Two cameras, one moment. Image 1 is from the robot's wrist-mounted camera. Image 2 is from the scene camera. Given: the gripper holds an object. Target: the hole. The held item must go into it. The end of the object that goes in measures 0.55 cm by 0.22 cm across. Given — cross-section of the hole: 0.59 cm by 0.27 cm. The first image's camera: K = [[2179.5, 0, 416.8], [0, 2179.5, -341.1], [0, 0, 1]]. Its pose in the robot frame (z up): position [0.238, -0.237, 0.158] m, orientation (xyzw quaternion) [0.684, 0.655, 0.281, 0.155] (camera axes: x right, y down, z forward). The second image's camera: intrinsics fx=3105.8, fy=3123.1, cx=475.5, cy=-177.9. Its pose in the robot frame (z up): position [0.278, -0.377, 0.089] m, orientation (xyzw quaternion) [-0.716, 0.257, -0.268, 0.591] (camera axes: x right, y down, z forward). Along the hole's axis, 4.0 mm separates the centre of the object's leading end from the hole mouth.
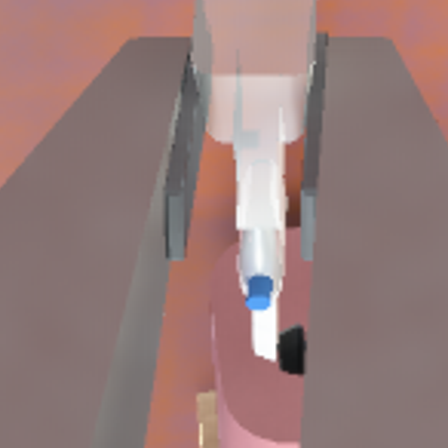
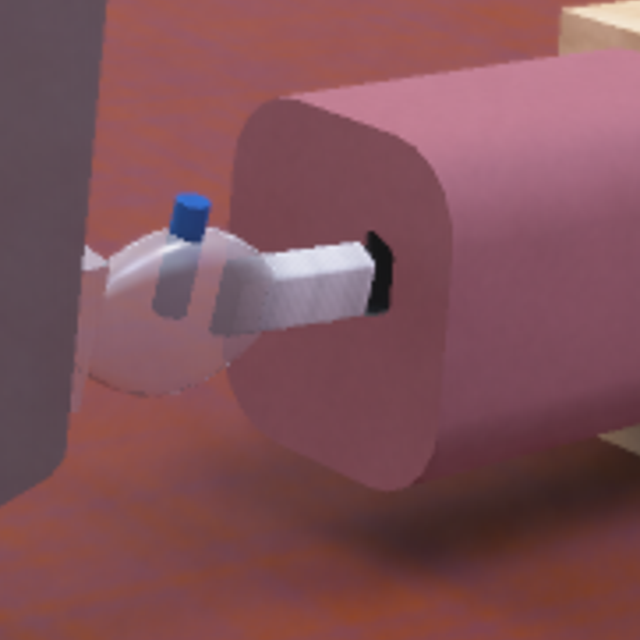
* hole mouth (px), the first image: [292, 350]
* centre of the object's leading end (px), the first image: [266, 337]
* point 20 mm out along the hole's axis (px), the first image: [288, 219]
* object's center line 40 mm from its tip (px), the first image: [257, 67]
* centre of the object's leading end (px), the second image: [360, 283]
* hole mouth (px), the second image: [377, 277]
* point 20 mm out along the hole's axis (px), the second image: [152, 322]
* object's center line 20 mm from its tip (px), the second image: [130, 317]
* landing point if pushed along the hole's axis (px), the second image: [403, 274]
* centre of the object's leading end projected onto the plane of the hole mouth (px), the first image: [267, 362]
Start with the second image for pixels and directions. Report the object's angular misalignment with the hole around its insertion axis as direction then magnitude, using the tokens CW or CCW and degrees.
CW 10
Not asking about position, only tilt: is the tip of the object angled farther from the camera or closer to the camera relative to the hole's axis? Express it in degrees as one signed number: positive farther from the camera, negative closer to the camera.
1
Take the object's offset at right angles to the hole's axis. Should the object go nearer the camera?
No
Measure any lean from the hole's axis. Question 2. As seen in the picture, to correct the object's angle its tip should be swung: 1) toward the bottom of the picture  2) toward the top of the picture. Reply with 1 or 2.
2
